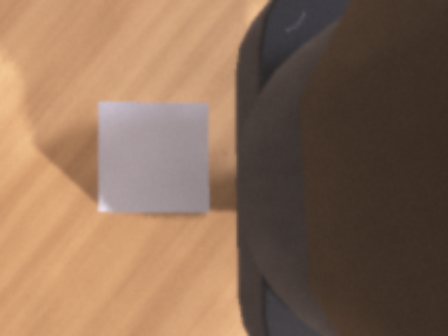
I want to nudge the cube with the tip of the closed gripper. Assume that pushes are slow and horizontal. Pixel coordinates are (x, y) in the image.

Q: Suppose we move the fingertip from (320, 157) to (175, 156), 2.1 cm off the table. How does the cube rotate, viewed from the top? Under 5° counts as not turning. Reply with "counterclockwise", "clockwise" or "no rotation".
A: no rotation
